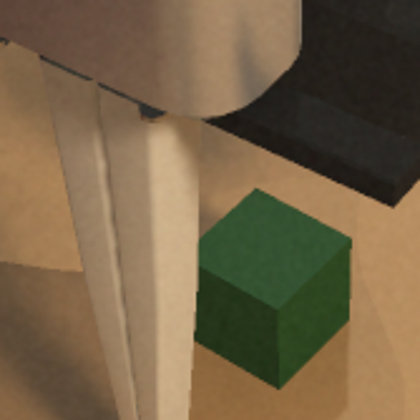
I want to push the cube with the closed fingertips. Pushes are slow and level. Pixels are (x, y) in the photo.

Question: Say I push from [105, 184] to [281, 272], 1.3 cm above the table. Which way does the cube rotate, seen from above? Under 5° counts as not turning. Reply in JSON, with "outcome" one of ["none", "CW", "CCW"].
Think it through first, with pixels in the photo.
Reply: In the photo, it goes mostly right.
The center of mass is at [267, 288].
The push's line passes above the center of mass.
Pushing right, above the center of mass, turns it clockwise.
Answer: {"outcome": "CW"}
